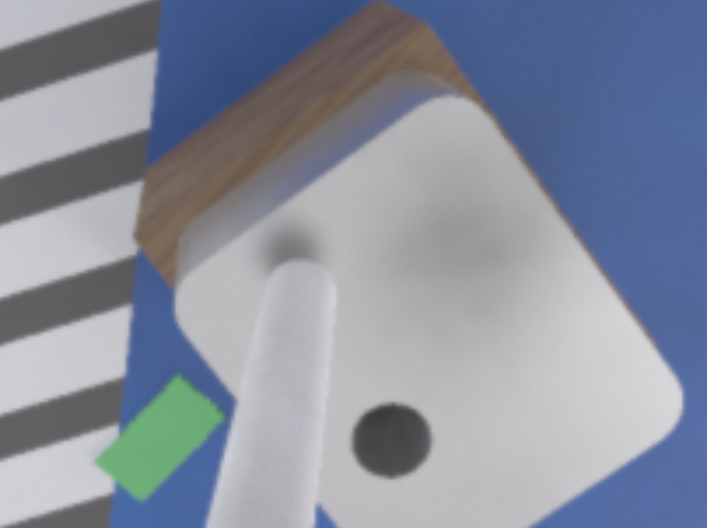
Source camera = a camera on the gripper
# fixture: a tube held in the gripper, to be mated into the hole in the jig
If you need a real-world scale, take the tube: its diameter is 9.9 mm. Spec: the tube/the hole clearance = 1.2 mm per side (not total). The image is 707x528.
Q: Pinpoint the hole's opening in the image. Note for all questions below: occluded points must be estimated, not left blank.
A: (391, 440)
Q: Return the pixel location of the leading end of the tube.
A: (300, 292)
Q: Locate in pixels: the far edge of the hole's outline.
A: (403, 476)
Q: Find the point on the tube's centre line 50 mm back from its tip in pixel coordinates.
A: (270, 470)
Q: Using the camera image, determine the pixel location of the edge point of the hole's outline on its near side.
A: (379, 404)
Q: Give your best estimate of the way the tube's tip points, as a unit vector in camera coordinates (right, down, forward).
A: [0.14, -0.27, 0.95]
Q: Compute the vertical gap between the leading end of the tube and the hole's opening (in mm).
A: 9.7 mm
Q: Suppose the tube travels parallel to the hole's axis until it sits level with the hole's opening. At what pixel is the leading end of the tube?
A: (295, 273)
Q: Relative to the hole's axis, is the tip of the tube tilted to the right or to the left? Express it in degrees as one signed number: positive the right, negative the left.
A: 9
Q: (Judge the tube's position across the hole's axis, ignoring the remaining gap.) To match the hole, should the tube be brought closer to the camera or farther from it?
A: Farther
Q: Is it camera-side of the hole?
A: Yes.
